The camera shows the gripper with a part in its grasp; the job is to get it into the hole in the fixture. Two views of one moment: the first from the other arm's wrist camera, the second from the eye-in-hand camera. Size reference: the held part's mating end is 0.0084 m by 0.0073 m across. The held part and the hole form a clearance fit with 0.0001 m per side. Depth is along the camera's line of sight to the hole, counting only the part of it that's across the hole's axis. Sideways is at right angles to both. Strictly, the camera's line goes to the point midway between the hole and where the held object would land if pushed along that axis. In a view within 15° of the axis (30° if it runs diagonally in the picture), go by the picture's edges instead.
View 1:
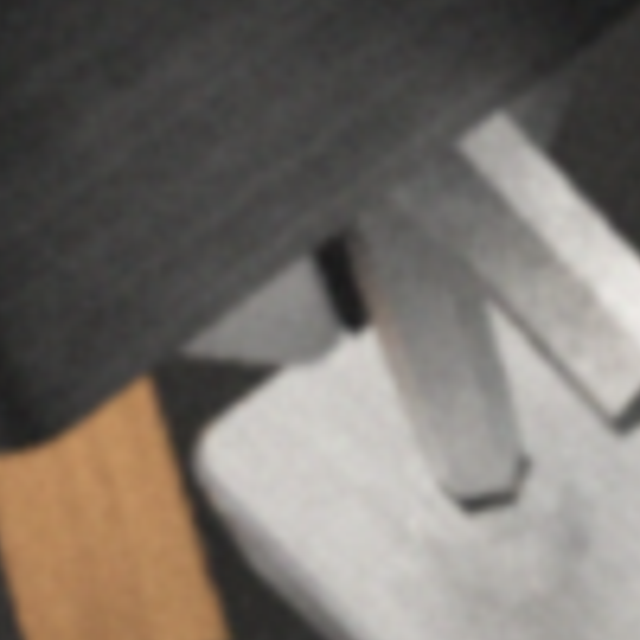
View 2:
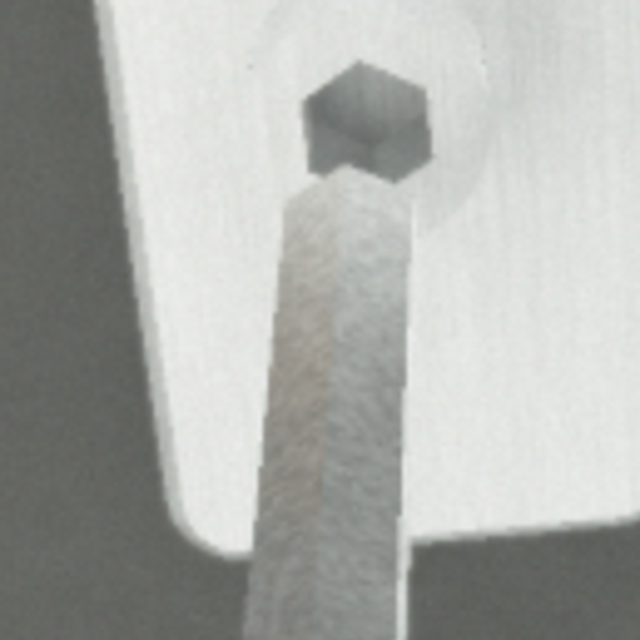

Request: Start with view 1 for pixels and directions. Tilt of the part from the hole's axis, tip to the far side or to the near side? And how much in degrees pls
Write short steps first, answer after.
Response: Tip at (474, 454)
50 mm back along its center line: (402, 231)
If it were straight, that would be at (309, 78)
The difference has a component of 158.8 px to the near side
At about 11.94 px/mm, that's 158.8 / 11.94 = 13.3 mm
Its tail end leans asin(13.3 / 50) = 15° that way, so its tip points to the far side
Final answer: 15° to the far side
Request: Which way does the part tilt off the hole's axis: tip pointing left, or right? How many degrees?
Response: 2° left
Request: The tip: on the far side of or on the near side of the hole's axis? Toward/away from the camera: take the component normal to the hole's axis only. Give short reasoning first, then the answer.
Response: View 1: tip at (474, 454), hole at (484, 473)
View 2: tip at (352, 222), hole at (366, 130)
Let g be the gap along the axis, d the offset away from view 1's camera, and s the offset to the right in view 1
s ≈ -0.1 mm
In view 1 it looks 1.8 mm out along the axis: 0.55 g + 0.84 d = 1.8
In view 2 it looks 5.1 mm out along the axis: 0.3 g - 0.93 d + 0.22 s = 5.1
Solving: g = 7.8 mm, d = -3.0 mm
Final answer: Near side
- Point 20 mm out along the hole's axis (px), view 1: (428, 346)
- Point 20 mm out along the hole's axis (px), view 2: (365, 246)
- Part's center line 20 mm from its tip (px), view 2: (338, 444)
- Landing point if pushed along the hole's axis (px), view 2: (353, 178)
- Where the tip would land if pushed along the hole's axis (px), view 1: (495, 501)
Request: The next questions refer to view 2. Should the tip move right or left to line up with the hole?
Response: Right
